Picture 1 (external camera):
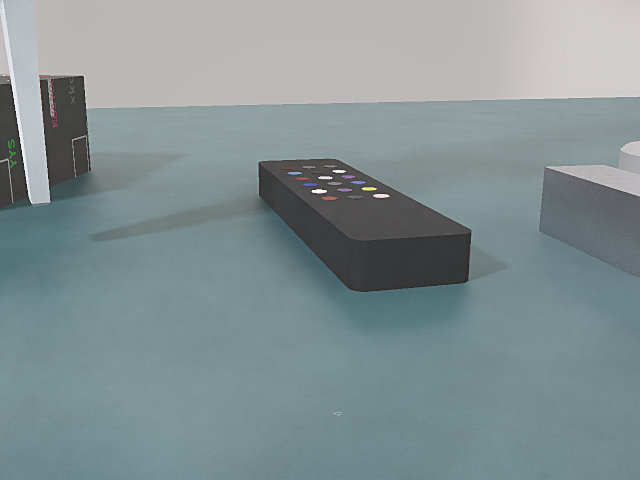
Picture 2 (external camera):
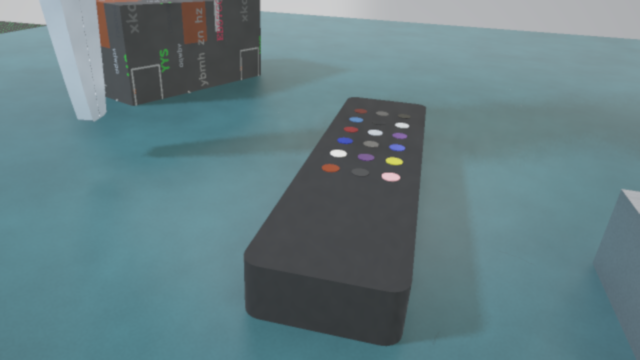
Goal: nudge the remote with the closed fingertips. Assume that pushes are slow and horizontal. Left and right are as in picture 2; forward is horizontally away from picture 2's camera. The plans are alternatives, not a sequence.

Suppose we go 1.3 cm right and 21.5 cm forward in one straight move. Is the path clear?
No.

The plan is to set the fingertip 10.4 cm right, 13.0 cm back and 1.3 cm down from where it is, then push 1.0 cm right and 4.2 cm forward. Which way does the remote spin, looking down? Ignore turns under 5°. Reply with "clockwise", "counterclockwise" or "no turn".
no turn

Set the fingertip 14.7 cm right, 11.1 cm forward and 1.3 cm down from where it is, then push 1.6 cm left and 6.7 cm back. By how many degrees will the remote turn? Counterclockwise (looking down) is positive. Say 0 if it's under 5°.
0

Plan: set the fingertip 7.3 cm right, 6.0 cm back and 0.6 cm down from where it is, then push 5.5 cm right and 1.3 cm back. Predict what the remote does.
It slides, and turns counterclockwise by about 20° (seen from above).

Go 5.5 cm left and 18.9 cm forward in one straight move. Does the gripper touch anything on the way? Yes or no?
Yes

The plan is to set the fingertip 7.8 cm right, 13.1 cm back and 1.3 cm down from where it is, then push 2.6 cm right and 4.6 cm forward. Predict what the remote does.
It slides along with almost no turn.

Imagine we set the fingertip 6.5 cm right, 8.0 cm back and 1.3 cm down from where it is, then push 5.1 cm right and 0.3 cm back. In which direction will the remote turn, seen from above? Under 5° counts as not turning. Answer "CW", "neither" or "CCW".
CCW

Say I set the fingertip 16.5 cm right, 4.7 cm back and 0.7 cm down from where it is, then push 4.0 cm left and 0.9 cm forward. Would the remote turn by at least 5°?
Yes.

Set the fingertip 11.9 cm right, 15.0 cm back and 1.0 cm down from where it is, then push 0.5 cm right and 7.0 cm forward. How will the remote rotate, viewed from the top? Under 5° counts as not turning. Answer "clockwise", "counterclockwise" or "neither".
neither

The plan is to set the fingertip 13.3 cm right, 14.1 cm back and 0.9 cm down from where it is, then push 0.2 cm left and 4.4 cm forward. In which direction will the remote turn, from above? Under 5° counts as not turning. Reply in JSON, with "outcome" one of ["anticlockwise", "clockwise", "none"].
{"outcome": "none"}
